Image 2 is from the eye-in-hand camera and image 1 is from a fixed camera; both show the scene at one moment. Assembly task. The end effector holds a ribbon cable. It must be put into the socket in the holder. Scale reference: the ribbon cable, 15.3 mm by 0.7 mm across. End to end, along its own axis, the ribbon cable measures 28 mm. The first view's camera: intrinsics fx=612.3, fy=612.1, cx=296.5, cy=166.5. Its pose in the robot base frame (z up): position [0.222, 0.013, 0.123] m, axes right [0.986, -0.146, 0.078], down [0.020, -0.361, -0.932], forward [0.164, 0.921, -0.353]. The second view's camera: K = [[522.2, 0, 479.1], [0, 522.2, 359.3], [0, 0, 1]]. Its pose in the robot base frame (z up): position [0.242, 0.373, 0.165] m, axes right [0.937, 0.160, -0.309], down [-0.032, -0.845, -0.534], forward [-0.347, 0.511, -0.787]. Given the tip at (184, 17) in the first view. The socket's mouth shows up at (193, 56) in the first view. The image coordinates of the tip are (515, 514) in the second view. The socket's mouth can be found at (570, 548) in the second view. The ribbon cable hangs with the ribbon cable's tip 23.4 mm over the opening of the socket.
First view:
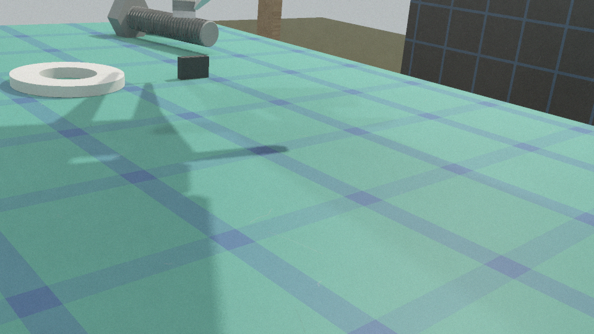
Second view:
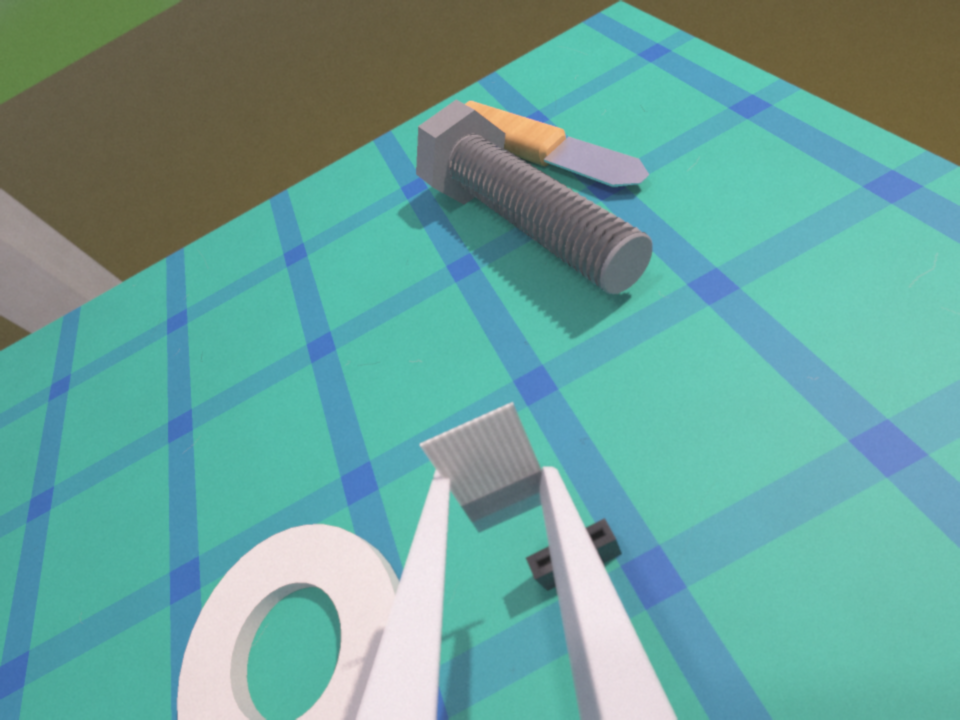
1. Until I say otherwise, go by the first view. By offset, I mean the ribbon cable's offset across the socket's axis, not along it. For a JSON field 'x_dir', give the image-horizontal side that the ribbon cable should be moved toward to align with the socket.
right

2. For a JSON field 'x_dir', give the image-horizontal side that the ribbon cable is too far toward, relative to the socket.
left

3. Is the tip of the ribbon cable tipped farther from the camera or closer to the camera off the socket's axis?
Closer

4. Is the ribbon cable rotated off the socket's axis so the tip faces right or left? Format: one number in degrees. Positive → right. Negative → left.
2

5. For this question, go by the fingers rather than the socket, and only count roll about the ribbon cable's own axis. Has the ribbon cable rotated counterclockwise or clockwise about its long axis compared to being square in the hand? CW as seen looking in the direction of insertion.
Counterclockwise
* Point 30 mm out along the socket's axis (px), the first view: (194, 7)
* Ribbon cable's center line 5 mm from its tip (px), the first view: (184, 9)
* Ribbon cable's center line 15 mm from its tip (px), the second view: (491, 470)
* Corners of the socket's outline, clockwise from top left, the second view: (535, 561), (601, 528), (604, 534), (538, 567)
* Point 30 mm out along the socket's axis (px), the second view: (539, 504)
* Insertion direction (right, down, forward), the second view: [0.31, 0.53, 0.79]
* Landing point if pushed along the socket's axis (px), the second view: (542, 546)
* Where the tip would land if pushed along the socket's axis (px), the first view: (183, 56)
